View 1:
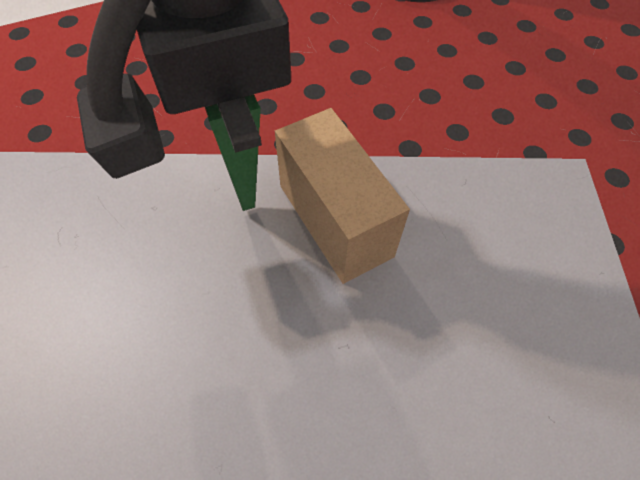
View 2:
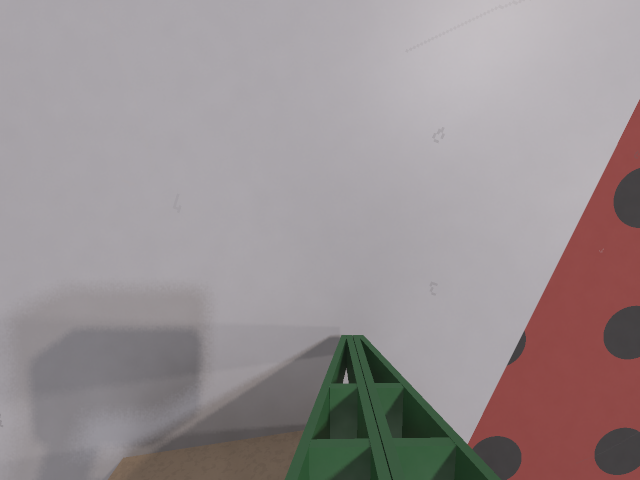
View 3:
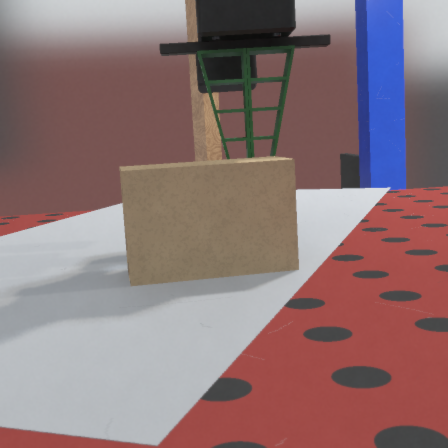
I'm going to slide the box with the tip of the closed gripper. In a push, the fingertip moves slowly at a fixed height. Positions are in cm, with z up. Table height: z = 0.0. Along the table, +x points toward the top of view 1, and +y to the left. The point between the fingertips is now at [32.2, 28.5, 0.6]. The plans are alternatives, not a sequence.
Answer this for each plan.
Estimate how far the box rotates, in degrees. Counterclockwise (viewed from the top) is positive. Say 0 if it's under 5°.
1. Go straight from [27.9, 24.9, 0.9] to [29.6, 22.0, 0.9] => 18
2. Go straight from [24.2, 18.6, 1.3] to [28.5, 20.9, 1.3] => 0
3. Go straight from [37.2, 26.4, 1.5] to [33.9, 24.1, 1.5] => 0
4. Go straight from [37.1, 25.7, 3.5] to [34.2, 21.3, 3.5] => -25
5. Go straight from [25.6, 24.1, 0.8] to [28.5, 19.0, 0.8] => 42
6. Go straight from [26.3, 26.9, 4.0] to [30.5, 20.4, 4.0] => 40
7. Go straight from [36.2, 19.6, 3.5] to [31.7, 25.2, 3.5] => 50
